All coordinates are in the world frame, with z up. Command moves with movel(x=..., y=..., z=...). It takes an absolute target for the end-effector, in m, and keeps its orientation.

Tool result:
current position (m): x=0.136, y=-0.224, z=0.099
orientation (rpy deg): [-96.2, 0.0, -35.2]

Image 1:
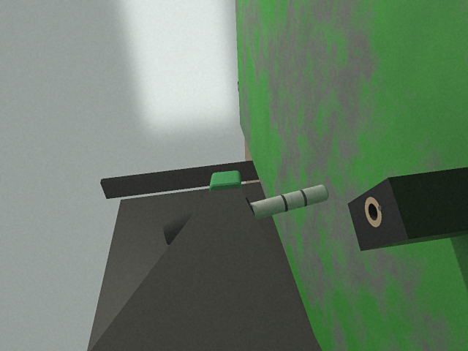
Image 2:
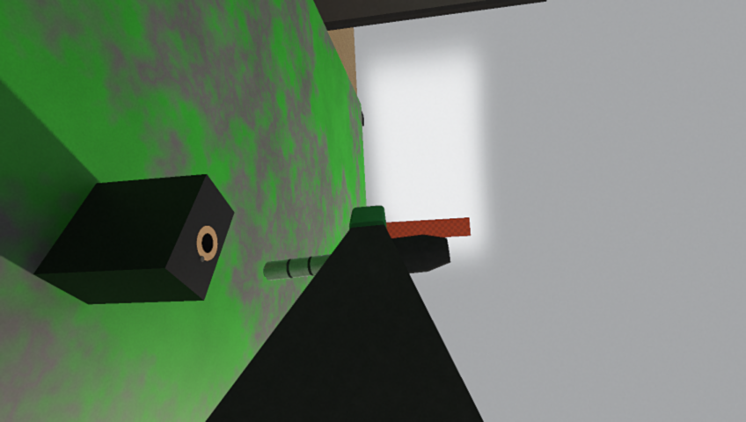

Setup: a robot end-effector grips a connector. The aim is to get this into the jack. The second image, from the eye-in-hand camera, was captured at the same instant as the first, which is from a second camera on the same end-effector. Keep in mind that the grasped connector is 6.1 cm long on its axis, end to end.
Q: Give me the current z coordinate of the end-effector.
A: 0.099
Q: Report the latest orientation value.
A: [-96.2, 0.0, -35.2]
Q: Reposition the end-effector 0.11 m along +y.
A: movel(x=0.136, y=-0.114, z=0.099)
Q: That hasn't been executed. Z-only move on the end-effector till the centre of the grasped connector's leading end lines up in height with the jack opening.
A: movel(x=0.136, y=-0.224, z=0.080)
